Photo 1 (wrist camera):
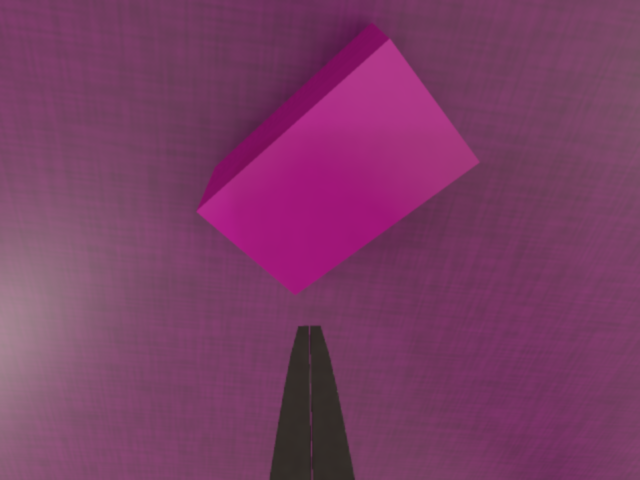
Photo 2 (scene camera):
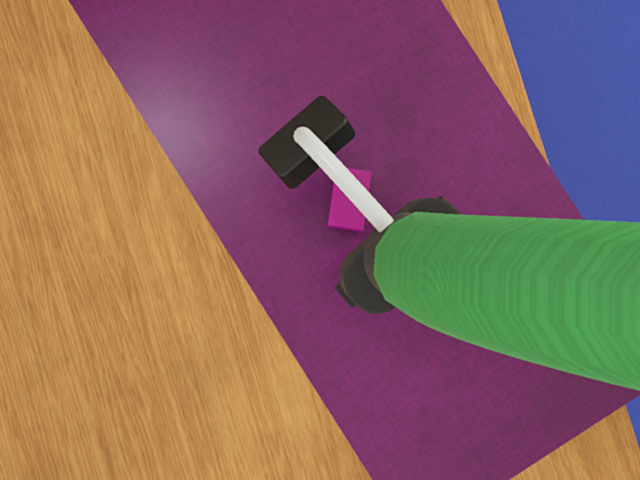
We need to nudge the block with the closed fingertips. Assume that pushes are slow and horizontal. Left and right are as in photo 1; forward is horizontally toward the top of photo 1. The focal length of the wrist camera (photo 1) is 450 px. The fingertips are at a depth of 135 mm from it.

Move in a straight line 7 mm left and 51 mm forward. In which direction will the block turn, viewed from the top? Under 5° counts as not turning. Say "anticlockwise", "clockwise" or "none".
clockwise
